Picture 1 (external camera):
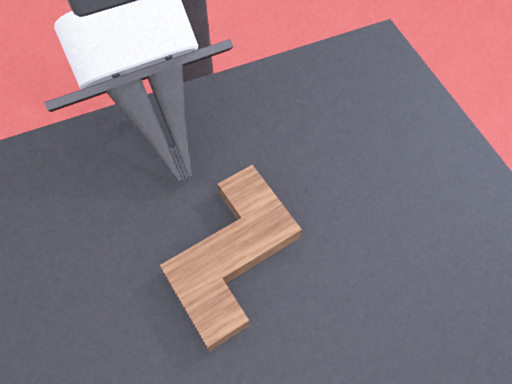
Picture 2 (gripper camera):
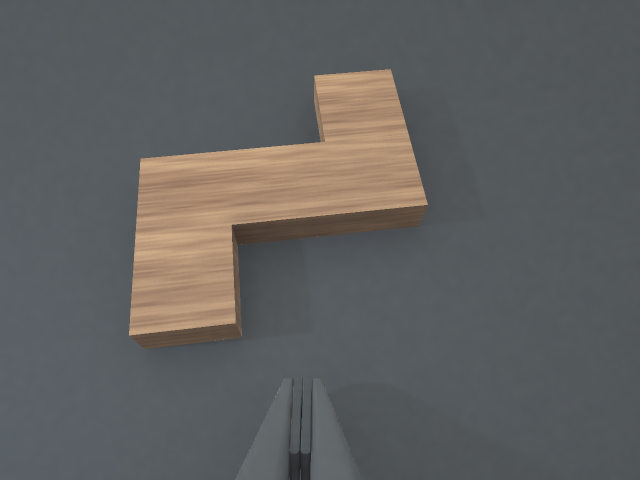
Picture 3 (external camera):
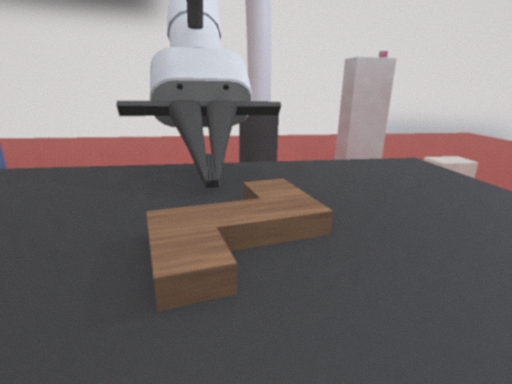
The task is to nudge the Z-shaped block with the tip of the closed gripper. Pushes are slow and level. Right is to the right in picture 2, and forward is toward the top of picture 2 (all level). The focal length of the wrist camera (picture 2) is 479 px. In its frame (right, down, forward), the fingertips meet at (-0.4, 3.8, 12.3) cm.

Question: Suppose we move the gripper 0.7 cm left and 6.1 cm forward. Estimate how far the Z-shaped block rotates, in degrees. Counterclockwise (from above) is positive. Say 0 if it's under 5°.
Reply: 0

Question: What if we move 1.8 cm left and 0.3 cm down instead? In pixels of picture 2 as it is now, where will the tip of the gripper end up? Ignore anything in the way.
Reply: (232, 391)
